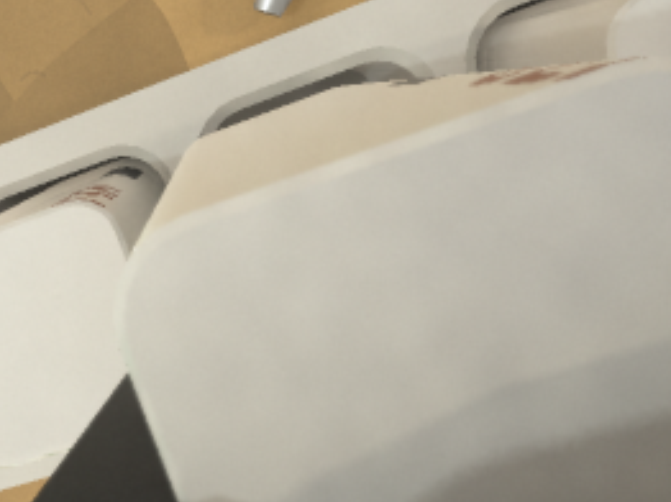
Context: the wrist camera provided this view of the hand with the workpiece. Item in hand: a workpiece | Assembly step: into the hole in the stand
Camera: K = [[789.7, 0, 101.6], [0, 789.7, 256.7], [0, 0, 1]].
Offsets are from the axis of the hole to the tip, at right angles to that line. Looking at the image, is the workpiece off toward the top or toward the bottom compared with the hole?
It's off toward the bottom of the image.

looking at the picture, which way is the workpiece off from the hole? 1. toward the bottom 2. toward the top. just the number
1

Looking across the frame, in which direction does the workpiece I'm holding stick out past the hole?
To the left.

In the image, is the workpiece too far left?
Yes

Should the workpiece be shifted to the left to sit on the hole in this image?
No

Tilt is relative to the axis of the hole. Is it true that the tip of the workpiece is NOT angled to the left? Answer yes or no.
no
